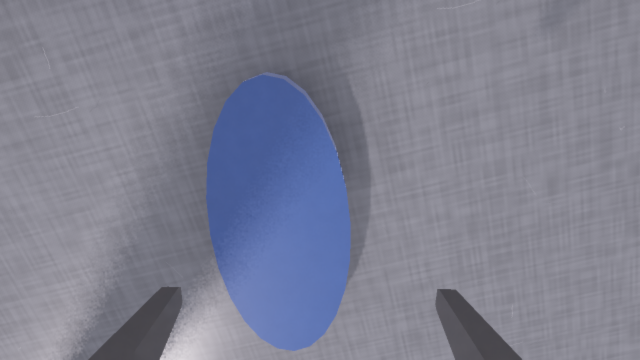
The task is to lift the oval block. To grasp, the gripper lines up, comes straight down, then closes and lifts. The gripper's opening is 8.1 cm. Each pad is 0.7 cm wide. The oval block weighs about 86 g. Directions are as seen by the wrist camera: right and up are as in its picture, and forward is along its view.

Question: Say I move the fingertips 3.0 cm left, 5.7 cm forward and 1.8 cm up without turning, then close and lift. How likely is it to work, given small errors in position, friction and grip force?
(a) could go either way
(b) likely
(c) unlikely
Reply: c

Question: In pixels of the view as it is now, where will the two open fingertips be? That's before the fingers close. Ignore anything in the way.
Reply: [159, 219] and [335, 222]

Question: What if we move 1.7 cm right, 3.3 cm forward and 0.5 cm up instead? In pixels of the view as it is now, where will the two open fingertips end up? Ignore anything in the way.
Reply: [253, 256] and [454, 258]

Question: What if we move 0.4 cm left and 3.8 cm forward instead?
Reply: [204, 267] and [399, 269]

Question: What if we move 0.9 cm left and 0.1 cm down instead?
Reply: [152, 297] and [407, 299]

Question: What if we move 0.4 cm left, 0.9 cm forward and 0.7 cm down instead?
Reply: [179, 306] and [417, 308]
